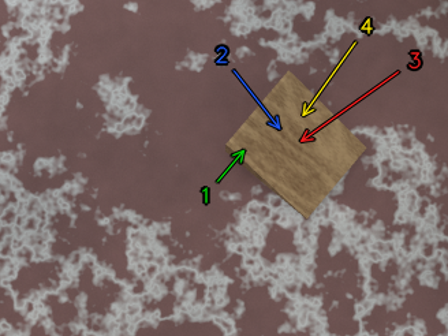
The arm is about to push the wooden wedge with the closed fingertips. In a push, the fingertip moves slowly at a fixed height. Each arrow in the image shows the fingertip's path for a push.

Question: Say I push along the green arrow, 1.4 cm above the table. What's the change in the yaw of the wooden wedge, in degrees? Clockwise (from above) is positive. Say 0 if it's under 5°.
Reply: 10
